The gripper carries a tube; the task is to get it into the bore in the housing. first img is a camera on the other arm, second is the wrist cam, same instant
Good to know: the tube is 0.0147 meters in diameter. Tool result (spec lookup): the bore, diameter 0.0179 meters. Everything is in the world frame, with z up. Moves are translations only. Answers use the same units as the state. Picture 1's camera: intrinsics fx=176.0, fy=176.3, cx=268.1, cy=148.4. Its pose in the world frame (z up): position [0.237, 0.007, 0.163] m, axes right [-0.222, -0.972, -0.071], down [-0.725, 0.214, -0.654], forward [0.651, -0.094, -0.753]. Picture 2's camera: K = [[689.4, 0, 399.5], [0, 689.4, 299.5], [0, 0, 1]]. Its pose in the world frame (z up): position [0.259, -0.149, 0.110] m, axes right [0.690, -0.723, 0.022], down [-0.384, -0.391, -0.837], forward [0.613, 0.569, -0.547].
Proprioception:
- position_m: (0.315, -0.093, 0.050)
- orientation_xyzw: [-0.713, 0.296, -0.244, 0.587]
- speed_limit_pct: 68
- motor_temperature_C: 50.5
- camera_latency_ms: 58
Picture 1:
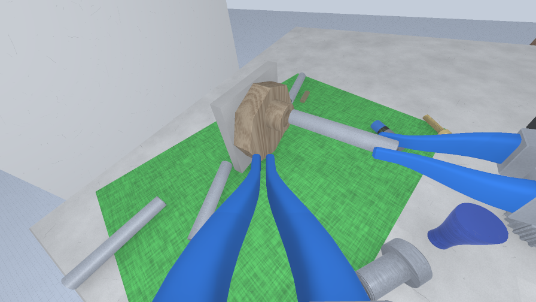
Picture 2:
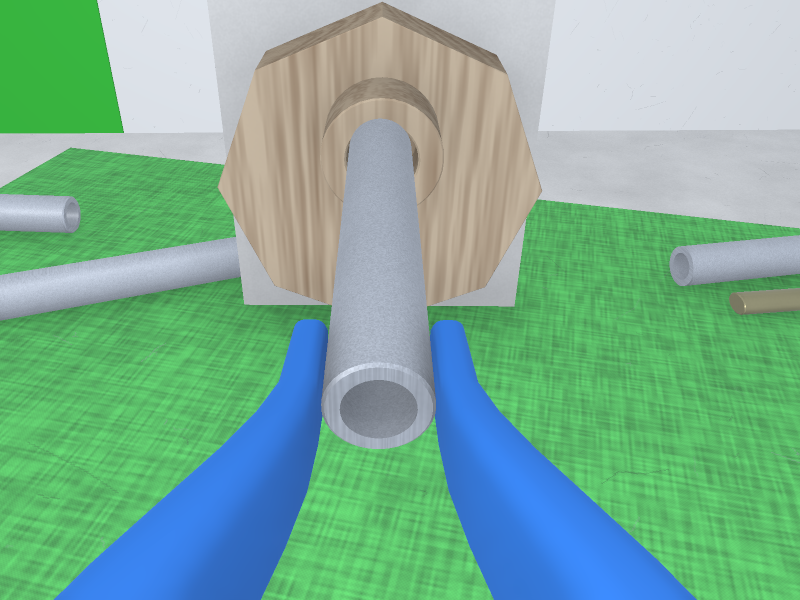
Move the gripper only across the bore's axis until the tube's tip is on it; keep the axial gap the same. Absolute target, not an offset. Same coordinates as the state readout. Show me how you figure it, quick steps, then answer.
Now at (0.315, -0.093, 0.050)
Move by (0.000, 0.000, -0.005)
x: 0.315 + 0.000 = 0.315
y: -0.093 + 0.000 = -0.093
z: 0.050 - 0.005 = 0.045
Final answer: (0.315, -0.093, 0.045)
